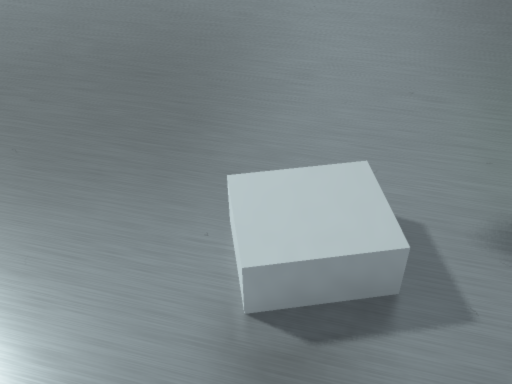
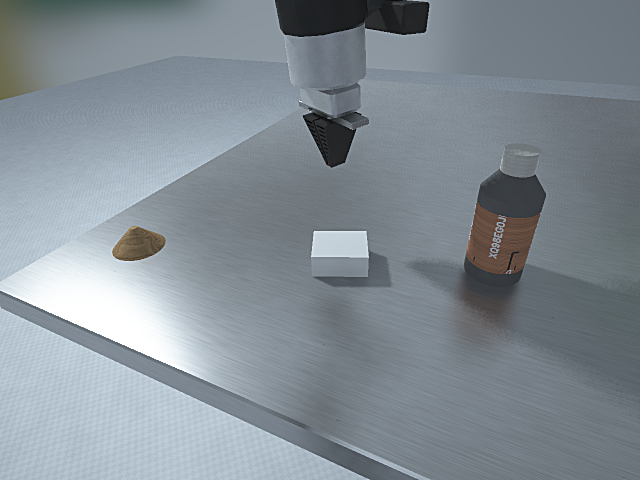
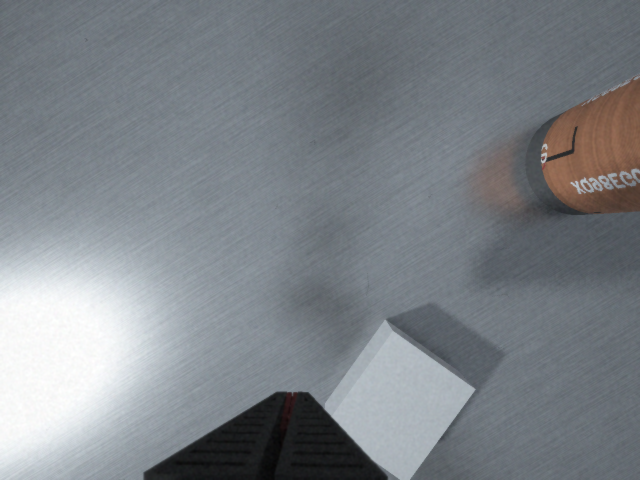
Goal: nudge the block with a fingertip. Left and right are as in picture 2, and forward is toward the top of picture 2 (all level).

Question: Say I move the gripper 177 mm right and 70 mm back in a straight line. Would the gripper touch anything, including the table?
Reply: Yes.
